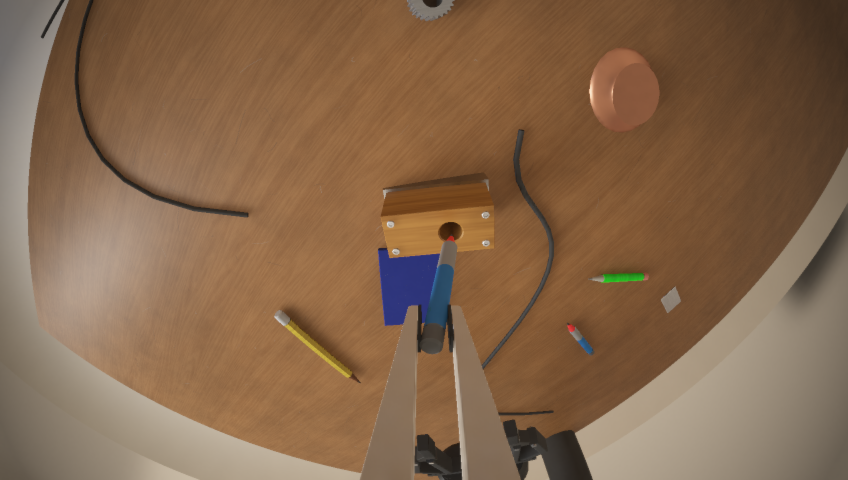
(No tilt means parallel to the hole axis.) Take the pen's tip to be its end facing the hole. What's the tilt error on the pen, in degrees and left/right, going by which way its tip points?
7° right
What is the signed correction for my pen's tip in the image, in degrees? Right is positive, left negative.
-7°
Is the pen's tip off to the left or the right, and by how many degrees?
The right, 7°
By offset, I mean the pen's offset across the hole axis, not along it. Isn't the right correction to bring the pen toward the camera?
No
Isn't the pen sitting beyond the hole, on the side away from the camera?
No
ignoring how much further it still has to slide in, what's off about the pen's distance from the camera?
it's too close
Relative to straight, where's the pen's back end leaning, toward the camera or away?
It's leaning toward the camera.
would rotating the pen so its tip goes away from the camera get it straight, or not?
no
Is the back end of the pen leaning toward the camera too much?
Yes
